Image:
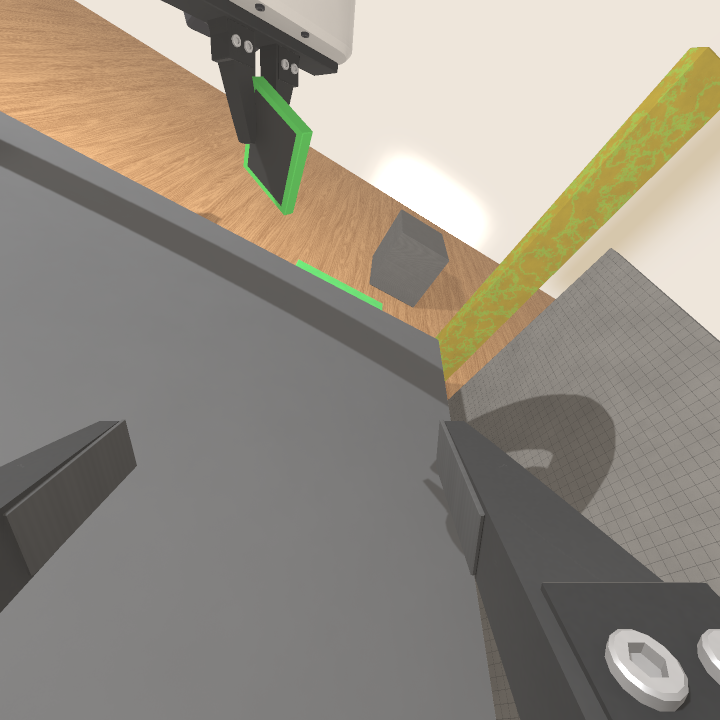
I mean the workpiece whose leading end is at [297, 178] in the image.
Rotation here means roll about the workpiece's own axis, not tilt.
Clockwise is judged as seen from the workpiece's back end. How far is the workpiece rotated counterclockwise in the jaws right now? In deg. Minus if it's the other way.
-17

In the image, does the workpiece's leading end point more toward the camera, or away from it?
toward

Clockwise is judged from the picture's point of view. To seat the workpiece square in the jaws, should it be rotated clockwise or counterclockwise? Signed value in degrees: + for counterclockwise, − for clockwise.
-17
